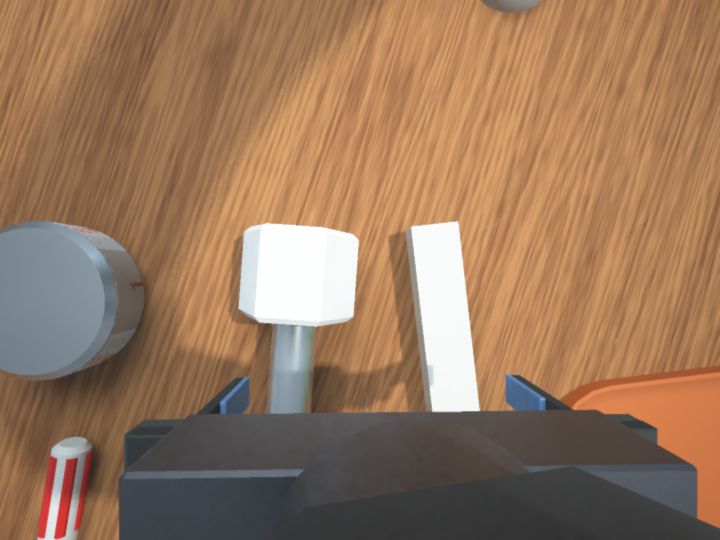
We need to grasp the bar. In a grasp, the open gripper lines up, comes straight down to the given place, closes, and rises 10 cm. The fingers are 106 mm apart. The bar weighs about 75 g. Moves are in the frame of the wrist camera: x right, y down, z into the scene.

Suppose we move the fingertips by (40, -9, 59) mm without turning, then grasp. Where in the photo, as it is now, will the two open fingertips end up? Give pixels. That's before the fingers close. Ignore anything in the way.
(350, 341) and (536, 340)

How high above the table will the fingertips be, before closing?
21 mm

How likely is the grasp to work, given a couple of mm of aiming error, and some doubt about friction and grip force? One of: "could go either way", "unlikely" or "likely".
likely

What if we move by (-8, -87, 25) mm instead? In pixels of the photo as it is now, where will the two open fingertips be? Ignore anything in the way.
(247, 192) and (468, 192)

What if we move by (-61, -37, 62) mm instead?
(174, 292) and (359, 291)
